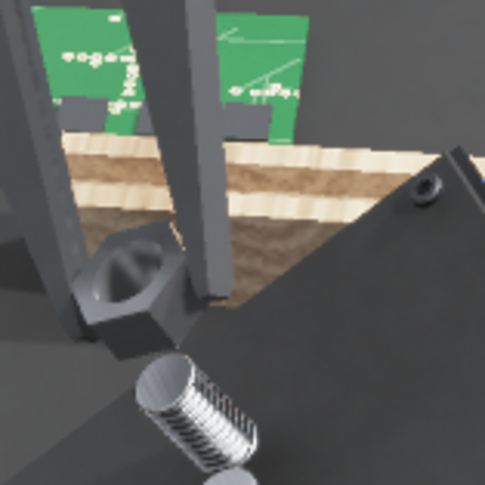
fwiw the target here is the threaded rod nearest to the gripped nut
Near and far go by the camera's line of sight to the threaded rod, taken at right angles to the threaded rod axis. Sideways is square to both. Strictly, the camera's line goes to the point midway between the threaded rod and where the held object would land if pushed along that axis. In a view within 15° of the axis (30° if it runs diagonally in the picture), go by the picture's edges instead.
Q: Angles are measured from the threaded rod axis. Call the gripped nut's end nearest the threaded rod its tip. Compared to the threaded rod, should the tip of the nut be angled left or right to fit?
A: Right.
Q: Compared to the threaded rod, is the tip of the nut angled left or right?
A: Left.
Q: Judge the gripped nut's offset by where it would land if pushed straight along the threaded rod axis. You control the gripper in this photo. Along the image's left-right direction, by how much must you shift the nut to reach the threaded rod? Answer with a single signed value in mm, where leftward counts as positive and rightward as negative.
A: +6.5 mm
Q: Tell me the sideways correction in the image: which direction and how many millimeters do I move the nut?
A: Left, 6.5 mm
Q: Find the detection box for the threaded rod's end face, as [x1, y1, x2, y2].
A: [133, 352, 193, 411]
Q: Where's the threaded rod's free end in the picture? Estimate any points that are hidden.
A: (163, 381)
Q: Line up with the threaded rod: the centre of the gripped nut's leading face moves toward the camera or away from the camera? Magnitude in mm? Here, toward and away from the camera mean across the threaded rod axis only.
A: 1.3 mm toward
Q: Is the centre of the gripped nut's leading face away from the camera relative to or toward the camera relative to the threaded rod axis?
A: Away
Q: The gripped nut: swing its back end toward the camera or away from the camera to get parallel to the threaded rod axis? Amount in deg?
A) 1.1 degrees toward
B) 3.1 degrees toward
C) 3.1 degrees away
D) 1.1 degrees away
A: B
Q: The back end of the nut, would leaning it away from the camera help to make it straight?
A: No
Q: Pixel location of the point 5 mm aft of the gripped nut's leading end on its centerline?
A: (140, 287)
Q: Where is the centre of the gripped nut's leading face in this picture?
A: (159, 310)
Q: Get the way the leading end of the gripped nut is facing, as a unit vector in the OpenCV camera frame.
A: [0.49, 0.63, 0.60]
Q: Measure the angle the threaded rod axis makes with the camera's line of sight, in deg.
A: 48.3
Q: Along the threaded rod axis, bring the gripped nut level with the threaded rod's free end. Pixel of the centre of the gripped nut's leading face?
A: (192, 344)
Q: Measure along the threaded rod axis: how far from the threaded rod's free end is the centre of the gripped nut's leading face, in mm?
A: 8.6 mm
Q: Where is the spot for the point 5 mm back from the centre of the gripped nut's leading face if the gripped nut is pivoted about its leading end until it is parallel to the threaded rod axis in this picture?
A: (140, 289)
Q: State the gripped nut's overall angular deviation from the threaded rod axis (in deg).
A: 4.9
